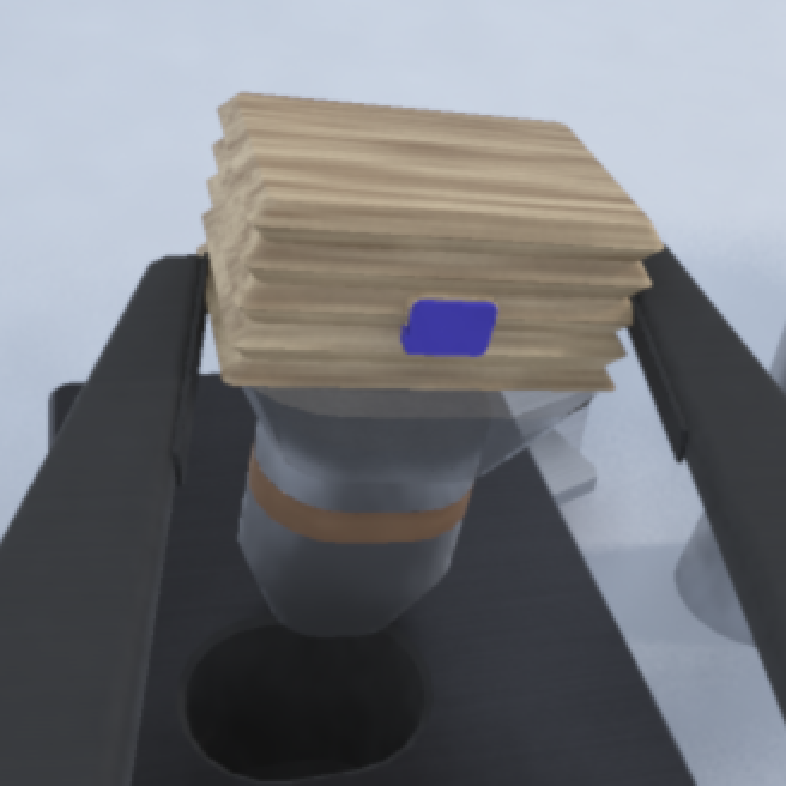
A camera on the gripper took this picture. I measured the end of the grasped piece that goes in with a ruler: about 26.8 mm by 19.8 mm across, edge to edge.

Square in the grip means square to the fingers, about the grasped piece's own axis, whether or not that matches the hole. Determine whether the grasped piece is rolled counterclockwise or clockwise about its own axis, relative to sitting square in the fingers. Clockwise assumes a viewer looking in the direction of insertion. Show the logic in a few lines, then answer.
Across its bottom, its midline runs from (268, 601) to (394, 596)
Square in the fingers, that would run from (267, 591) to (396, 605)
So it's rolled about 11° counterclockwise
Answer: counterclockwise
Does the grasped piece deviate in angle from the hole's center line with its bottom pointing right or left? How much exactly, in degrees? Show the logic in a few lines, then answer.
Bottom at (332, 598)
50 mm back along its center line: (412, 259)
If it were straight, that would be at (367, 266)
The difference has a component of 45.2 px right
At about 9.31 px/mm, that's 45.2 / 9.31 = 4.9 mm
Its top leans asin(4.9 / 50) = 6° that way, so its bottom points left
Answer: left, 6°
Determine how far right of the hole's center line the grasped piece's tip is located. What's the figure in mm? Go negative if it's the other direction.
2.0
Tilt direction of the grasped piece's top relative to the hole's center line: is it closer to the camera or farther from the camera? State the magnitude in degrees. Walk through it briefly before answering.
Bottom at (332, 598)
50 mm back along its center line: (412, 259)
If it were straight, that would be at (367, 266)
The difference has a component of 13.8 px farther from the camera
At about 4.94 px/mm, that's 13.8 / 4.94 = 2.8 mm
Its top leans asin(2.8 / 50) = 3° that way, so its bottom points closer to the camera
Answer: farther, 3°
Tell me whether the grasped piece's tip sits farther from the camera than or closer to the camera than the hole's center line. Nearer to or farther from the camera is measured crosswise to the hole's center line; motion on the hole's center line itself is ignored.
farther
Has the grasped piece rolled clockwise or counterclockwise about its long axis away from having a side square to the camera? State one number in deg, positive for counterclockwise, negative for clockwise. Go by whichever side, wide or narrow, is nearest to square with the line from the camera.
21
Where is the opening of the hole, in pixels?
(306, 688)
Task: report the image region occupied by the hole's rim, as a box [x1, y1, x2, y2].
[185, 613, 424, 775]
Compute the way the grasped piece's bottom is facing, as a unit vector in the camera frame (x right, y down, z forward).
[-0.20, 0.88, 0.44]
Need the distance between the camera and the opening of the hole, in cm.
15.1 cm
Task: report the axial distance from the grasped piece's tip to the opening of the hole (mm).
1.5 mm
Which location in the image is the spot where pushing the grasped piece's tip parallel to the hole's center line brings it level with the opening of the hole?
(331, 607)
